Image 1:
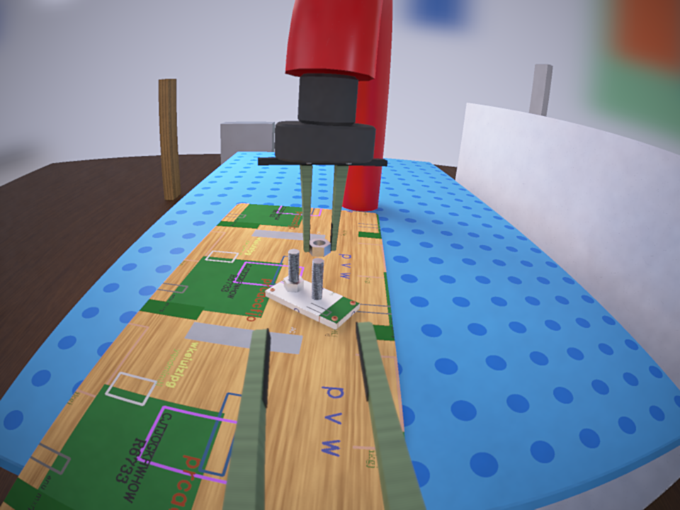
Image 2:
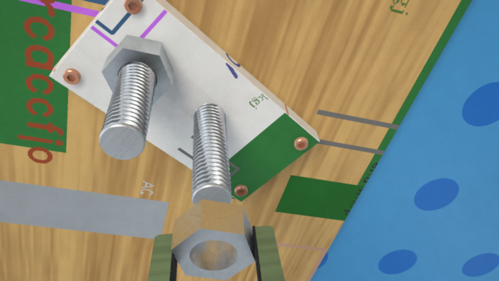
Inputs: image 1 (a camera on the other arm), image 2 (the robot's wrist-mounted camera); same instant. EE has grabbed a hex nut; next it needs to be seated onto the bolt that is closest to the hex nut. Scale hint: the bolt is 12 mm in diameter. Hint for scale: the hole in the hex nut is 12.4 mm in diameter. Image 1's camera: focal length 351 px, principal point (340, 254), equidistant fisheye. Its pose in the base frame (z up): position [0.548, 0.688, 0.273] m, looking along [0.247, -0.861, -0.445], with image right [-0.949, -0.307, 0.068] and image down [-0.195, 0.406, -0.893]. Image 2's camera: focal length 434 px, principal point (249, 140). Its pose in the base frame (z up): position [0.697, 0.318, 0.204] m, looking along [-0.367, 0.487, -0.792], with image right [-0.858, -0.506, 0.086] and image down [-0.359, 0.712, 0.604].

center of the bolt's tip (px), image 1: (318, 260)
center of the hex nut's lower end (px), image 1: (319, 252)
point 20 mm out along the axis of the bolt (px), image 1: (319, 242)
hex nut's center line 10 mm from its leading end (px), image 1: (319, 243)
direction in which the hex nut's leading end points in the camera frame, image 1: [-0.03, 0.89, 0.46]
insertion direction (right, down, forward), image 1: [-0.07, 0.89, 0.44]
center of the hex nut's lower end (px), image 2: (214, 225)
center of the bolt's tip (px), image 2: (211, 200)
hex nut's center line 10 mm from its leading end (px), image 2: (213, 255)
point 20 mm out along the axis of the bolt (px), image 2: (213, 255)
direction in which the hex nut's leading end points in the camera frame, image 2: [-0.05, -0.61, 0.79]
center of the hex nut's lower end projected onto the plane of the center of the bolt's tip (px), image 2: (213, 201)
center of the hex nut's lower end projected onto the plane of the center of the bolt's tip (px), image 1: (318, 260)
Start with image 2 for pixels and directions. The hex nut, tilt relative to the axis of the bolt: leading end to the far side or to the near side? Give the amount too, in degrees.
0 degrees
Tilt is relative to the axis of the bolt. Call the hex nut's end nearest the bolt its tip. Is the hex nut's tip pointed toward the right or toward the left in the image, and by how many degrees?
Toward the right, 2°
